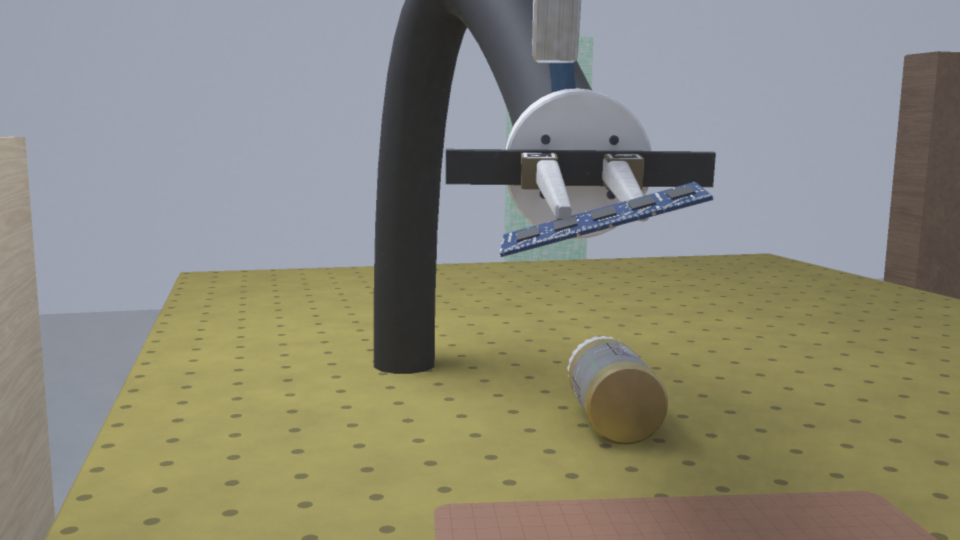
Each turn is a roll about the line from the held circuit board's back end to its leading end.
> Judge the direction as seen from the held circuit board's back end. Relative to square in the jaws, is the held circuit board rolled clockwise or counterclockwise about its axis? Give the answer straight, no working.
clockwise
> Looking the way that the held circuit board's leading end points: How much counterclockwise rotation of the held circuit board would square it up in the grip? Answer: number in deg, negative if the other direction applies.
17
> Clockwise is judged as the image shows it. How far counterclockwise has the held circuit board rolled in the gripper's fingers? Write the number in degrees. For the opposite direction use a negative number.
17
